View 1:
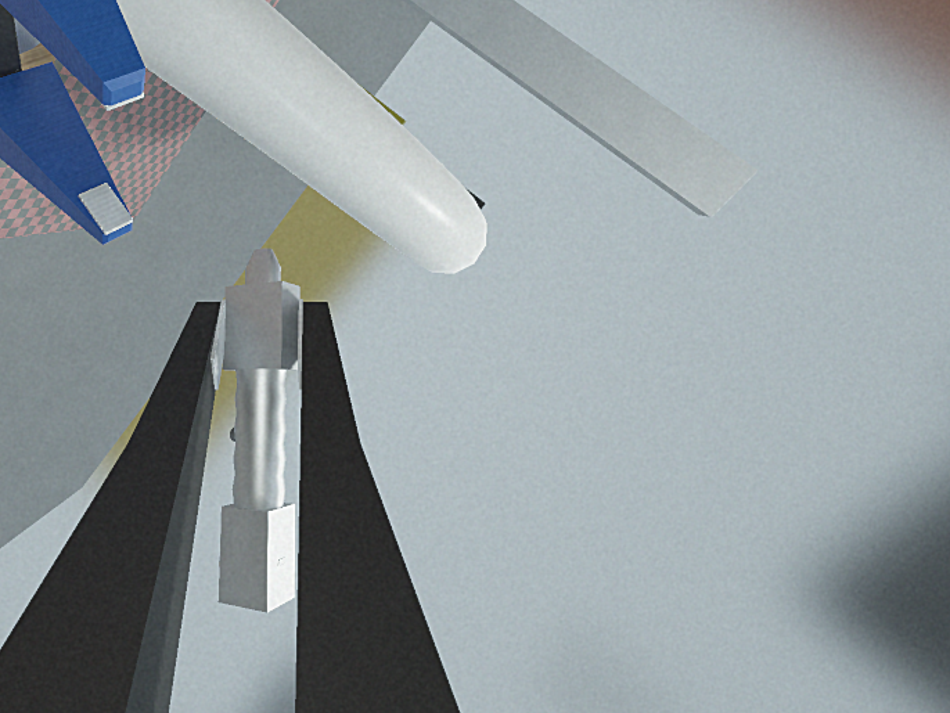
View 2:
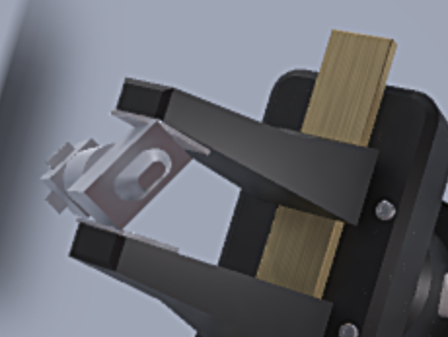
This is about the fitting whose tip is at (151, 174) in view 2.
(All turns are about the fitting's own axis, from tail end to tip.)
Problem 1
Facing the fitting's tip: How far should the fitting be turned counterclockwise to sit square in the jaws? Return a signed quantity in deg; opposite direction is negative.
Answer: 28.1
